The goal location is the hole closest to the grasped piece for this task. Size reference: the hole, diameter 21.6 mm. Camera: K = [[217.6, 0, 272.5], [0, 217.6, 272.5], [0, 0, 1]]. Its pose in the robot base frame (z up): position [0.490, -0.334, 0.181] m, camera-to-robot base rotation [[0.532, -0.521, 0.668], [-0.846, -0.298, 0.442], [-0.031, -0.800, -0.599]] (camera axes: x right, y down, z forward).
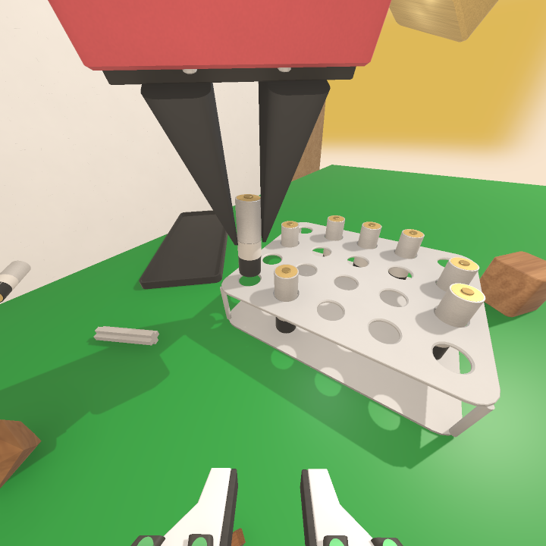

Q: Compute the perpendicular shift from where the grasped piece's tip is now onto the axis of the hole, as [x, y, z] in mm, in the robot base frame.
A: [-0.6, 1.2, 0.0]
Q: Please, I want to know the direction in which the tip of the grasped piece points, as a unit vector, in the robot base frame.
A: [-0.07, 0.04, -1.00]
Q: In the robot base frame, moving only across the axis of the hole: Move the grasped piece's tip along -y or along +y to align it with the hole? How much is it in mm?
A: +y, 1.2 mm
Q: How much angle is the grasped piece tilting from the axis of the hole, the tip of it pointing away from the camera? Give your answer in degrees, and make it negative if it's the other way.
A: -1.6
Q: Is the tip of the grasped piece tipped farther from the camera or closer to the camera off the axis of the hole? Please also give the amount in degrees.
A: Closer, 1.6 deg
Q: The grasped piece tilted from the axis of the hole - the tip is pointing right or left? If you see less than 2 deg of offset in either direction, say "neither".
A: Left
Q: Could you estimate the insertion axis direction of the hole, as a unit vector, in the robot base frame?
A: [0.00, 0.00, -1.00]
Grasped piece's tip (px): x=250, y=271
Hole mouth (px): x=249, y=278
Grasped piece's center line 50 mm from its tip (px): x=248, y=221
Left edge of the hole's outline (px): x=238, y=279
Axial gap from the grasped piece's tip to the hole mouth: 9.2 mm
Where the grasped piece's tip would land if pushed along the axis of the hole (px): x=250, y=278
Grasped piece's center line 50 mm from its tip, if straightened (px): x=244, y=222
